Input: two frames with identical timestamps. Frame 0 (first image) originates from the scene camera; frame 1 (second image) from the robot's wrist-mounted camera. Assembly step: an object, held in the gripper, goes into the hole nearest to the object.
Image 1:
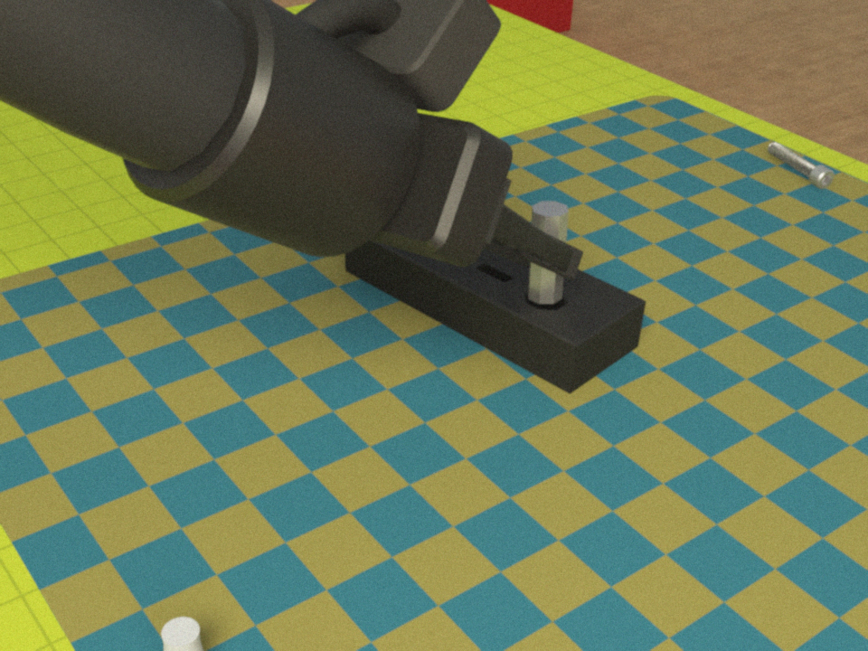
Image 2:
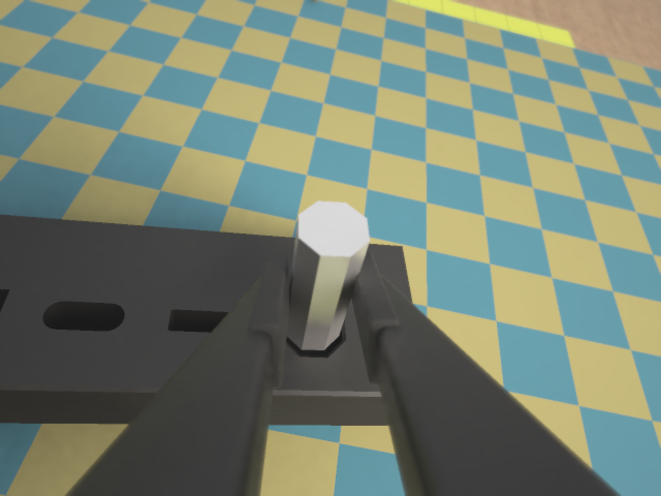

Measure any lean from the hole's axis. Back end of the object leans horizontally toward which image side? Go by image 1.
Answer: Left

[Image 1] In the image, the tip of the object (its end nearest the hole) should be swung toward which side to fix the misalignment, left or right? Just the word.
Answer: left

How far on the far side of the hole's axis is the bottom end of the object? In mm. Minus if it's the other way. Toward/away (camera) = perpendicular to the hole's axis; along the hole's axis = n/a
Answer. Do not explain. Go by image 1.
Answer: -0.3

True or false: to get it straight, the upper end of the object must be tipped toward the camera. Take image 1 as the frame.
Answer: True

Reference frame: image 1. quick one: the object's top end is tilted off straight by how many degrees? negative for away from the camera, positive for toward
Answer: -1.9°
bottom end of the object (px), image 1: [544, 295]
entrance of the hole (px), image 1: [545, 298]
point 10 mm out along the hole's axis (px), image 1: [548, 279]
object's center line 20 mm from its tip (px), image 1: [547, 255]
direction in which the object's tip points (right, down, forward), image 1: [-0.01, 0.85, 0.52]
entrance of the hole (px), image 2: [312, 326]
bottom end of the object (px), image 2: [312, 325]
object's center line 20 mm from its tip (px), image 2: [320, 286]
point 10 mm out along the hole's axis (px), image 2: [318, 308]
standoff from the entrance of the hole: 1.6 mm
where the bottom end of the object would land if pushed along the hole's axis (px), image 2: [311, 328]
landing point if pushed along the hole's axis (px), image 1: [544, 298]
